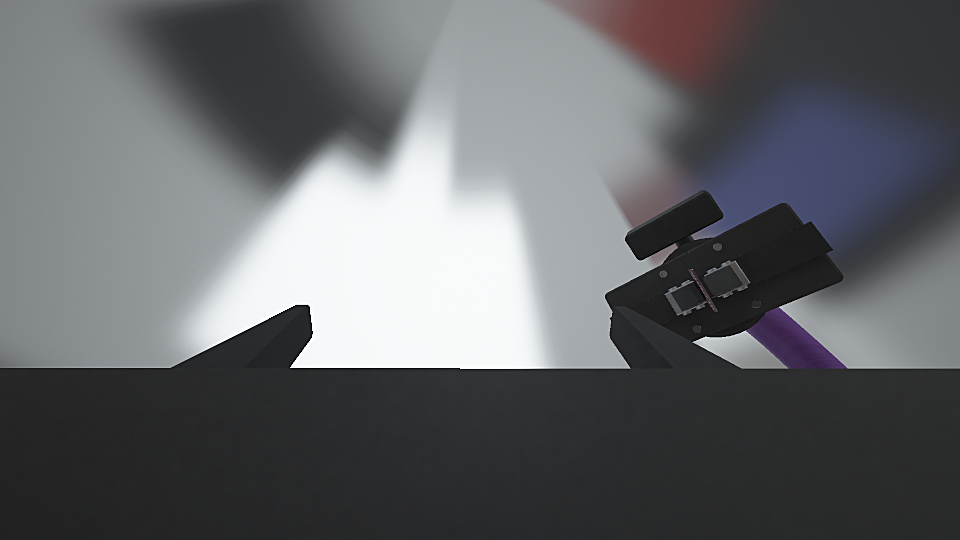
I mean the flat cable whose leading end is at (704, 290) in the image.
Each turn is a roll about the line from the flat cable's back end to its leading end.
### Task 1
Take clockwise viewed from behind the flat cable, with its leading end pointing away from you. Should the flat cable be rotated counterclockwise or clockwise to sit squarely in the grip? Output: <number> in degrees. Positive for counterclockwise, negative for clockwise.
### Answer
-2
